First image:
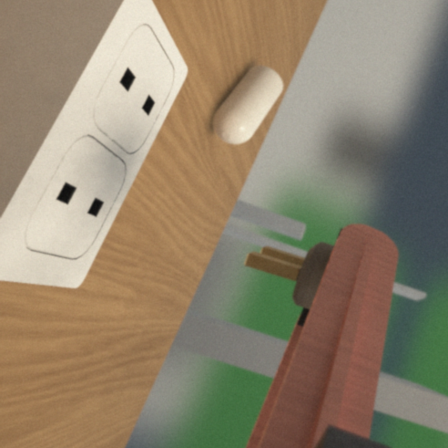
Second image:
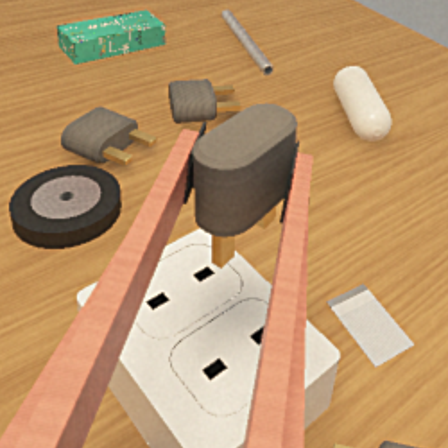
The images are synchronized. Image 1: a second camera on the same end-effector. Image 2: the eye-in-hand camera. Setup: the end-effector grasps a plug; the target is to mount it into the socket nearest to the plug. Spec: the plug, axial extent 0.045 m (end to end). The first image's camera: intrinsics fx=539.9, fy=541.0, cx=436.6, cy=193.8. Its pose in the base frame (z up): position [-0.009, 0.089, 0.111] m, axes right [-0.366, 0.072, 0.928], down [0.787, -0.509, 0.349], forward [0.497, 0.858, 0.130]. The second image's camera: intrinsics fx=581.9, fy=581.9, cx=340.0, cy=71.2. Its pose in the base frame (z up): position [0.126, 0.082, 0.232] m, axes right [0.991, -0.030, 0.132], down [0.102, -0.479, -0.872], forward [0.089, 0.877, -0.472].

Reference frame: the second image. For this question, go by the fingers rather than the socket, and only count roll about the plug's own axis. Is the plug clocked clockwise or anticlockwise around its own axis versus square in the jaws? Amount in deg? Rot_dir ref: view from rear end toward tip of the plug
Clockwise, 29°
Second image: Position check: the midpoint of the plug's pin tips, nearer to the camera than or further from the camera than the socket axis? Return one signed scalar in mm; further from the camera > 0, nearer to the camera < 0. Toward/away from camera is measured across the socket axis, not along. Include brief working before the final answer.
The second image: tip at (245, 241), socket at (239, 351)
The first image: tip at (255, 254), socket at (82, 200)
Let g be the gap along the axis, d the offset away from the second image's camera, and s the offset to the right in the second image
s ≈ -0.8 mm
In the second image it looks 33.6 mm out along the axis: 0.58 g + 0.81 d = 33.6
In the first image it looks 51.0 mm out along the axis: 0.92 g + 0.28 d + 0.29 s = 51.0
Solving: g = 55.1 mm, d = 2.1 mm
Answer: 2.1
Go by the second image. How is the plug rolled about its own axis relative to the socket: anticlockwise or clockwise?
Anticlockwise
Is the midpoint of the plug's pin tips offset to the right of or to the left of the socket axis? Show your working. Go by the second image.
Tip at (245, 241), socket at (239, 351)
Gap along the axis ≈ 55.3 mm
Pushed straight in, it lands at (237, 347)
Its miss has a component of 2.1 px to the left
Scale that way ≈ 2.65 px/mm
Offset = 2.1 / 2.65 = 0.8 mm
Answer: Left
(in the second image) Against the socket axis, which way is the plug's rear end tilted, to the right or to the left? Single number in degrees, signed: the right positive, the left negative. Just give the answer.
-2
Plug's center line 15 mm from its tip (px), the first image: (299, 268)
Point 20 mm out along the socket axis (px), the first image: (145, 222)
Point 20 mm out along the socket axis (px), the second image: (241, 316)
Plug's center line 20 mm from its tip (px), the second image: (246, 195)
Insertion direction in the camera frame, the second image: [-0.13, 0.87, 0.47]
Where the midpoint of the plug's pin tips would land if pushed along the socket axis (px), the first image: (85, 195)
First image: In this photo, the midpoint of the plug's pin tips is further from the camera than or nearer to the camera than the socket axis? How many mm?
Further, 0.7 mm
